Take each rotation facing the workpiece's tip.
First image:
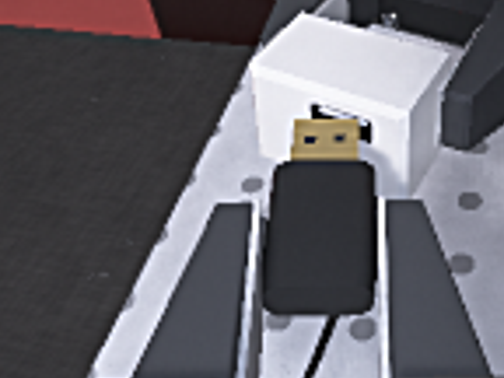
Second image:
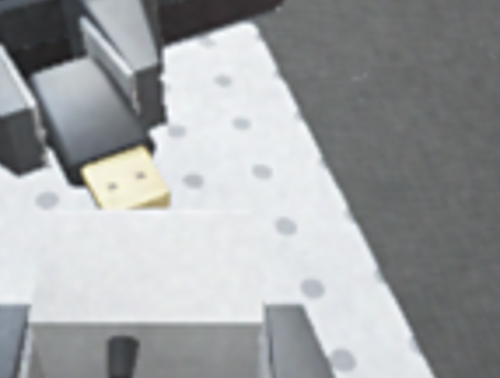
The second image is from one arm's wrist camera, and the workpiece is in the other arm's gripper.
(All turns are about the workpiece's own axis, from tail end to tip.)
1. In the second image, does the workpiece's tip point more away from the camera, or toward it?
Toward
